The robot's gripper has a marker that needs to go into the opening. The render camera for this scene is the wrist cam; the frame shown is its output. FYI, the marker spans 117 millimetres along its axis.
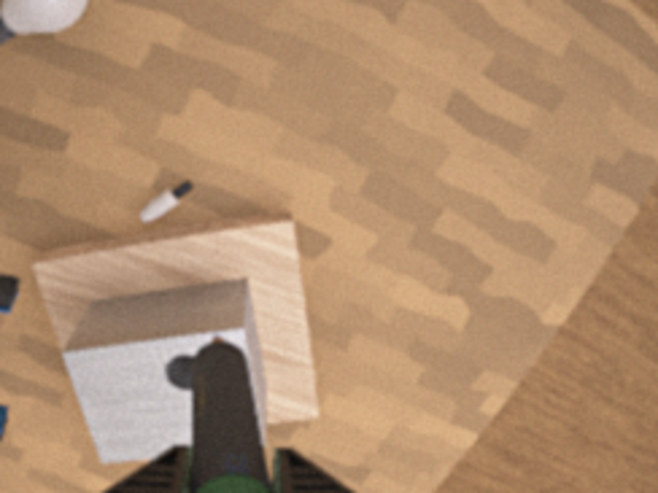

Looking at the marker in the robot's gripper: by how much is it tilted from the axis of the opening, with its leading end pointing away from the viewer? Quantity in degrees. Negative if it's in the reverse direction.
9
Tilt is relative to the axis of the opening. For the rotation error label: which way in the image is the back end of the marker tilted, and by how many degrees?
Right, 5°
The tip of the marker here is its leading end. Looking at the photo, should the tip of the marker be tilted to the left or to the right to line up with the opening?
To the right.
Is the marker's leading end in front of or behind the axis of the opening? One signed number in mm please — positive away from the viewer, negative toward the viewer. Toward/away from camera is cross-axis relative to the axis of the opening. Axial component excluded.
-45.1
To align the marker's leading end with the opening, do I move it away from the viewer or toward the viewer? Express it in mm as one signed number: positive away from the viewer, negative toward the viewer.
45.1
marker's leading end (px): x=217, y=336
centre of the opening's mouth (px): x=185, y=372
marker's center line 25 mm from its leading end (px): x=219, y=363
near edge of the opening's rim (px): x=189, y=354
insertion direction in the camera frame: [0.07, -0.53, 0.84]
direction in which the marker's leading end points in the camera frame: [-0.04, -0.42, 0.91]
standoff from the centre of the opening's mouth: 41.3 mm
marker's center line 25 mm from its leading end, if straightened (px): x=211, y=372
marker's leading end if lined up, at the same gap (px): x=174, y=426
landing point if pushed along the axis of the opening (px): x=224, y=290
